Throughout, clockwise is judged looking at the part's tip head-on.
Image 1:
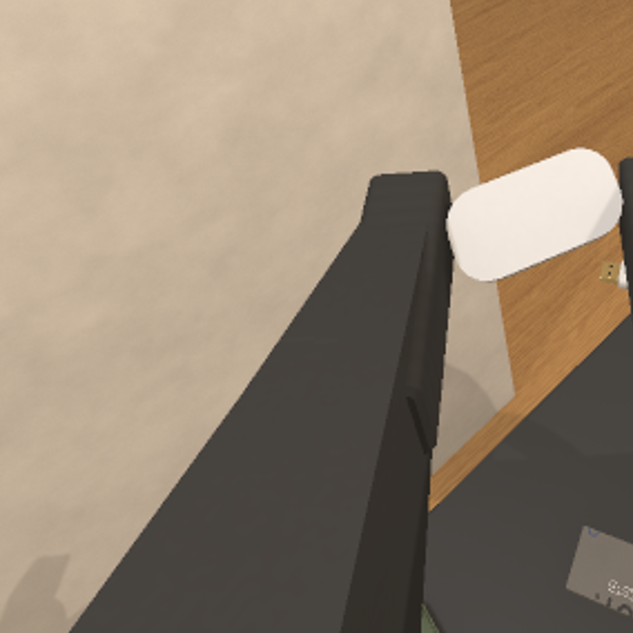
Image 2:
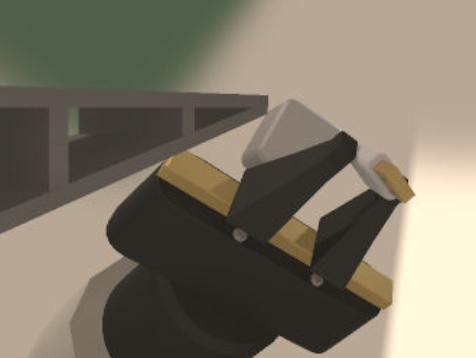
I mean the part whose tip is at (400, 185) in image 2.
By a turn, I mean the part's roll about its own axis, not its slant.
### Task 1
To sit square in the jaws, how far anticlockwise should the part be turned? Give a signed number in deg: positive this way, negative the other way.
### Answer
+17

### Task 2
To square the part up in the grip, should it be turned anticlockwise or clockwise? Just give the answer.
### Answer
anticlockwise
